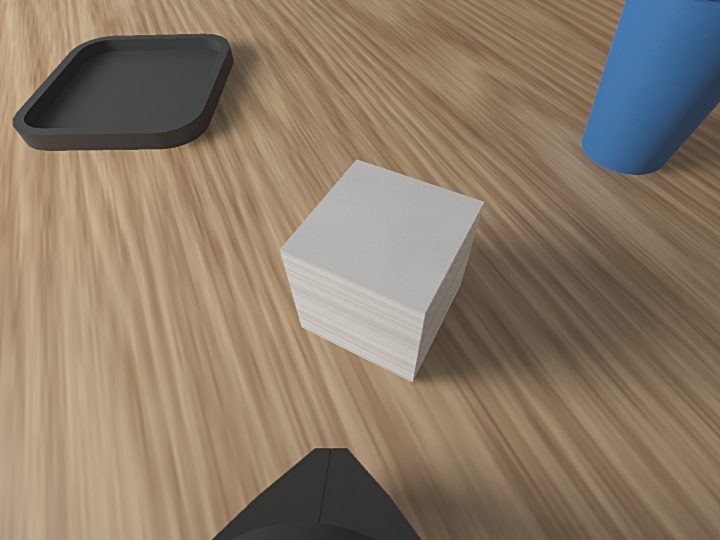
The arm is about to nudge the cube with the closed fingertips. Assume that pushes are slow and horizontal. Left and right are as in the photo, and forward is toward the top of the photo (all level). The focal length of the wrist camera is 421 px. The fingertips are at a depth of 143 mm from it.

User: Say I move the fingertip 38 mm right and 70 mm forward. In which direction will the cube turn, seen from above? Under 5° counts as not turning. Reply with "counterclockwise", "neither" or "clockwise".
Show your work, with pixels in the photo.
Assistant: The push goes from [332, 468] to [424, 294].
In the photo, it goes mostly up.
The center of mass is at [384, 270]. Projected to the push's height, it's at [383, 292].
The push's line passes right of the center of mass.
Pushing up, right of the center of mass, turns it counterclockwise.
Answer: counterclockwise

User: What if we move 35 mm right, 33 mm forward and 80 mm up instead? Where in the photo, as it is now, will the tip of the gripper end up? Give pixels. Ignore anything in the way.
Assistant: [460, 236]
